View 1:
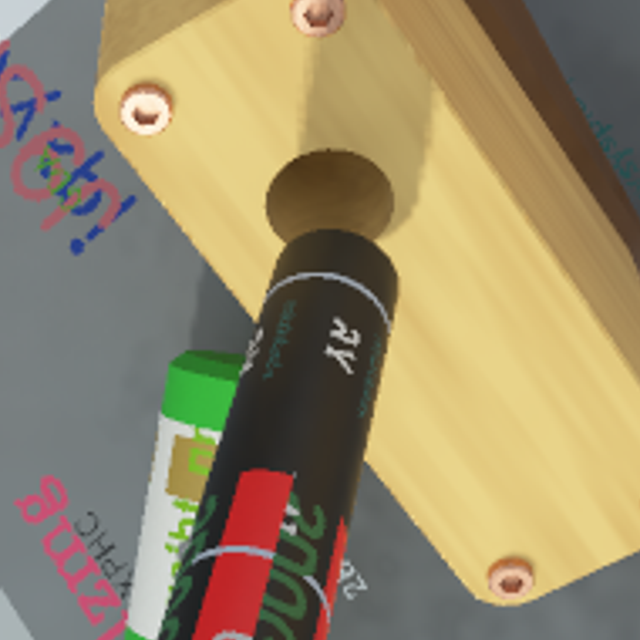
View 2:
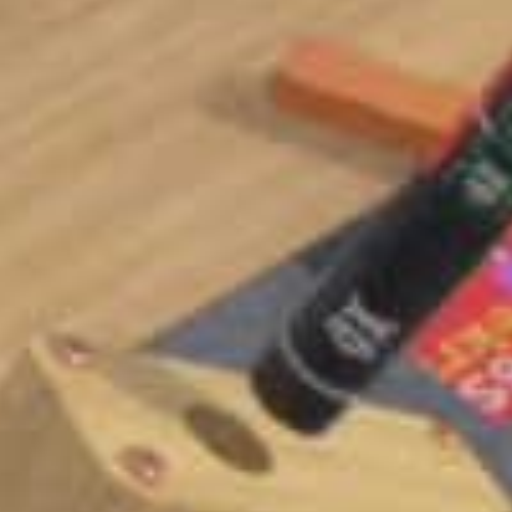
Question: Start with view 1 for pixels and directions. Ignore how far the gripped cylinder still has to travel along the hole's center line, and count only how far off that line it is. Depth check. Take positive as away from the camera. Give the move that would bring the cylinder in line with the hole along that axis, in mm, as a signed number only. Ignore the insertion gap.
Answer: -3.5

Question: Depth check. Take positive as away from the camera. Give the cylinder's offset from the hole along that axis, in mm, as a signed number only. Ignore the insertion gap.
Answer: +3.5

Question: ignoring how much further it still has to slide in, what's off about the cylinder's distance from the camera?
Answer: it's too far

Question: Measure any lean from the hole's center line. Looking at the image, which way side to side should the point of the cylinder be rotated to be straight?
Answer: Left

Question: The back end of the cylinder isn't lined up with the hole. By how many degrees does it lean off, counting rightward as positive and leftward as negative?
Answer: -11.8°
